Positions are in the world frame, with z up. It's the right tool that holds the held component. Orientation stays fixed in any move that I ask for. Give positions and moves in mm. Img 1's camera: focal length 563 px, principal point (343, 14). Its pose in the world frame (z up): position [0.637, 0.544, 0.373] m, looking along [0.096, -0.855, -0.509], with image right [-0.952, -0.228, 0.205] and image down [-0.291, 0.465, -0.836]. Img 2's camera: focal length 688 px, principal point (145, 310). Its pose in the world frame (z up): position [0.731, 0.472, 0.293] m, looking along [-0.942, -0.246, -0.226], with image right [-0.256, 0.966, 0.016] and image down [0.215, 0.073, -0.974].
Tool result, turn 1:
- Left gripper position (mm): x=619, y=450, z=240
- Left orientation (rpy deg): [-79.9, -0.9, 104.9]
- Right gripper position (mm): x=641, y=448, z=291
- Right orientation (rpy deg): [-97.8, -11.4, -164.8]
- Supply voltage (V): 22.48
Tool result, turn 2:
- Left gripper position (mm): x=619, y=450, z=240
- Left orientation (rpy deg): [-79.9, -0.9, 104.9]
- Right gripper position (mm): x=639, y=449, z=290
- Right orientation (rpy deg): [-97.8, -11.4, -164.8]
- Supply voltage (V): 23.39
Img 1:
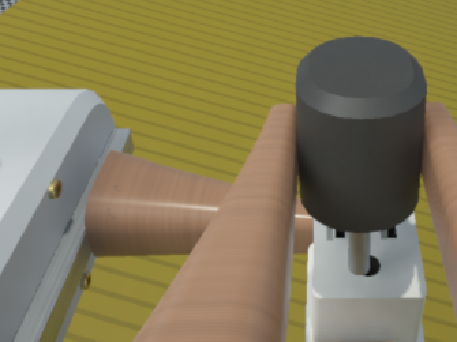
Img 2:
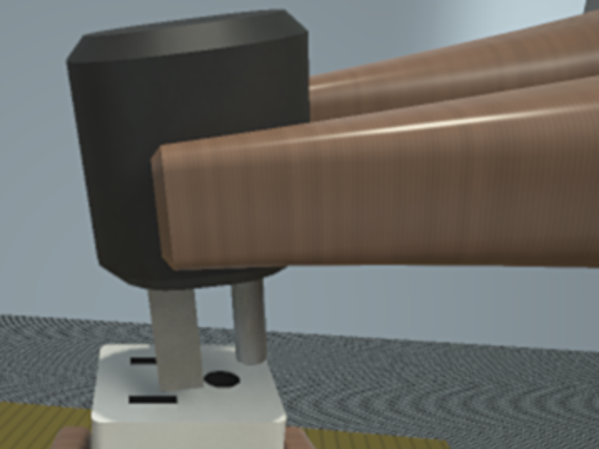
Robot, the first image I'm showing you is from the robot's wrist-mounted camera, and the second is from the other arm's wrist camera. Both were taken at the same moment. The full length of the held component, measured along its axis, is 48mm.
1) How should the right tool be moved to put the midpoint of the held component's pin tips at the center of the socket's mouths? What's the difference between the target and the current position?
x=-2, y=-5, z=-4
